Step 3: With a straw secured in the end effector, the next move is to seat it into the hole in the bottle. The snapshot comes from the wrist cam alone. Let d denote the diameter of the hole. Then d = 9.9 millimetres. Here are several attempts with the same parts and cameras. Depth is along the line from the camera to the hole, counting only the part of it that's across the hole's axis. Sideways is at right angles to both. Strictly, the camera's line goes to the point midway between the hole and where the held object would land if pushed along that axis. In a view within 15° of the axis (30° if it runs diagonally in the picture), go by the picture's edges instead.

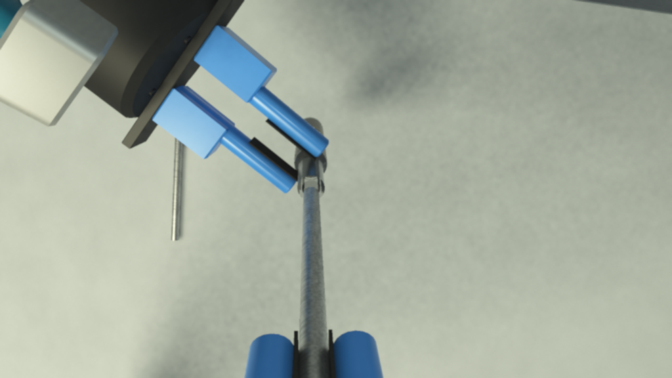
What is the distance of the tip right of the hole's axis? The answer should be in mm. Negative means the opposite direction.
0.0
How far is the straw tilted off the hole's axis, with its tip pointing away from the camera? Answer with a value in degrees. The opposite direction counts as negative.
0
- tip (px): (311, 194)
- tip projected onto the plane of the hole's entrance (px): (311, 188)
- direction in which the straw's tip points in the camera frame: [-0.06, -0.39, 0.92]

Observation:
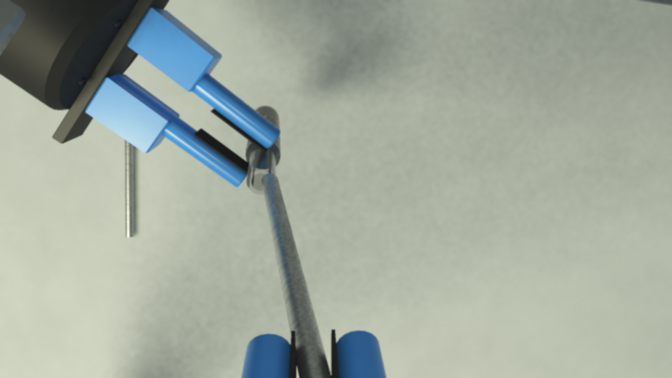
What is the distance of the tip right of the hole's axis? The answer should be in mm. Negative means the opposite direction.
4.2
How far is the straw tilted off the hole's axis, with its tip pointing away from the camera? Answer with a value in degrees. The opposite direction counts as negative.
-2
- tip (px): (269, 180)
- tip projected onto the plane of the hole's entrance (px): (269, 178)
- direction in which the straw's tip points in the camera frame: [-0.24, -0.46, 0.86]

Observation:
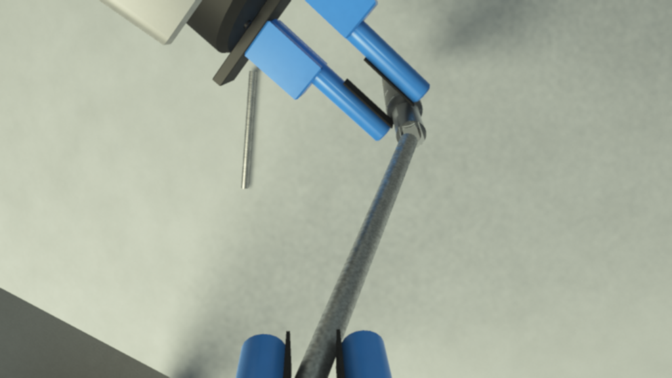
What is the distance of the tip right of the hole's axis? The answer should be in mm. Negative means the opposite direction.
-1.8
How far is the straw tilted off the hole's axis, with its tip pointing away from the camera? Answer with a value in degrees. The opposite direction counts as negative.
-7
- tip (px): (408, 140)
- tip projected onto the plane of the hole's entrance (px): (406, 131)
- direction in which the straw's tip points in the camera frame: [0.35, -0.62, 0.70]

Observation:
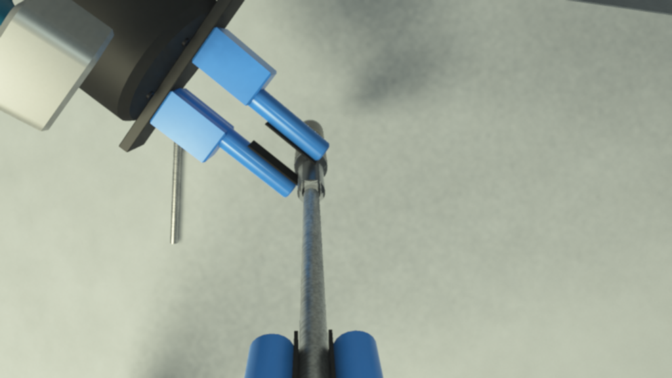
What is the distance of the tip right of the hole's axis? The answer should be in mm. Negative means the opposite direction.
0.0
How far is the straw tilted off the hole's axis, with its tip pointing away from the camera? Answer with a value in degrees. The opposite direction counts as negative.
0
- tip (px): (311, 195)
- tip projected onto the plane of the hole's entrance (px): (311, 192)
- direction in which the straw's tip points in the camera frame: [-0.06, -0.39, 0.92]

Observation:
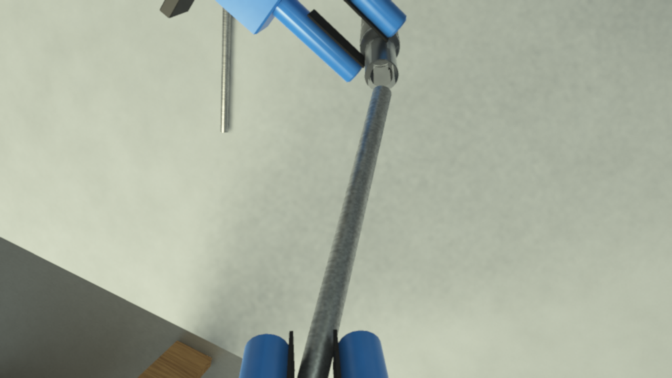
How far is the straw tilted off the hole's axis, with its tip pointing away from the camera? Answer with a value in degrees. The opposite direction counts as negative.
-16
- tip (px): (382, 93)
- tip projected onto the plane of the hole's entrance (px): (381, 85)
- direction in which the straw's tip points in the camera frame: [0.22, -0.79, 0.56]

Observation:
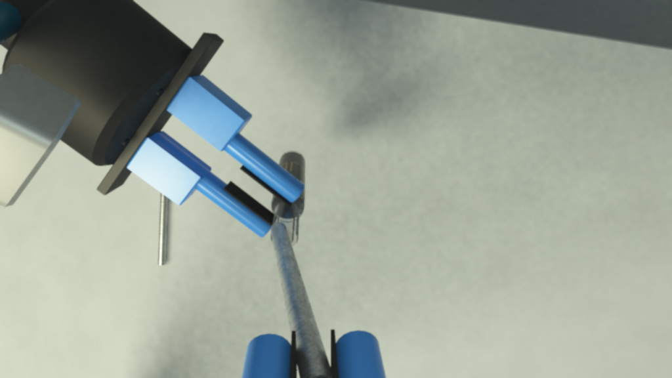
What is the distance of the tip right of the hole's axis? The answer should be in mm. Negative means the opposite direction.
-3.7
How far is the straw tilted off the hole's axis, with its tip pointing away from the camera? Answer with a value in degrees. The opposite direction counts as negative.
11
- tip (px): (278, 229)
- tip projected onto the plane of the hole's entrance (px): (278, 228)
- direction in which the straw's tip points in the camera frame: [-0.21, -0.22, 0.95]

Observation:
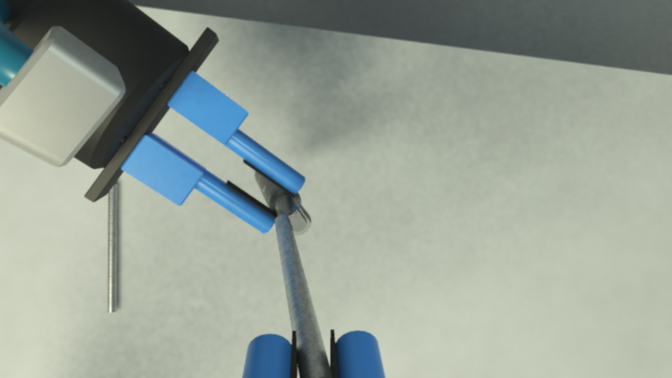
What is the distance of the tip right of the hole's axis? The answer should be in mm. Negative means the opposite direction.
-6.9
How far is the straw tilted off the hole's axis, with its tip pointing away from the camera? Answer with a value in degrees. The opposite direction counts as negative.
3
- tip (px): (282, 222)
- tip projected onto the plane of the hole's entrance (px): (281, 220)
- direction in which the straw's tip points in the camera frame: [-0.20, -0.26, 0.95]

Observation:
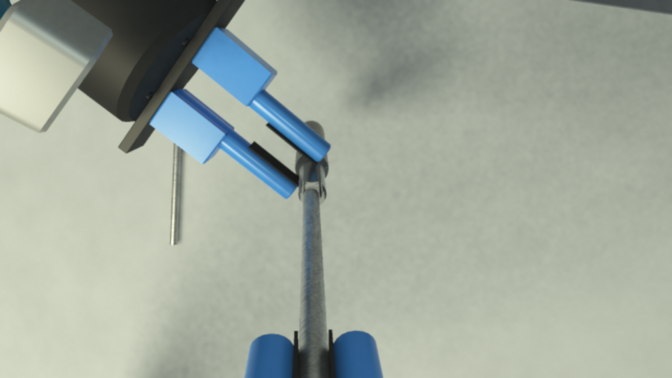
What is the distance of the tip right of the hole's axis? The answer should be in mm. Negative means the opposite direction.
-0.7
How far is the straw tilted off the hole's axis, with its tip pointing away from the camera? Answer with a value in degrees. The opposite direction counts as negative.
0
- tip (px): (311, 195)
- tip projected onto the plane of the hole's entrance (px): (311, 194)
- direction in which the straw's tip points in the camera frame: [-0.06, -0.39, 0.92]
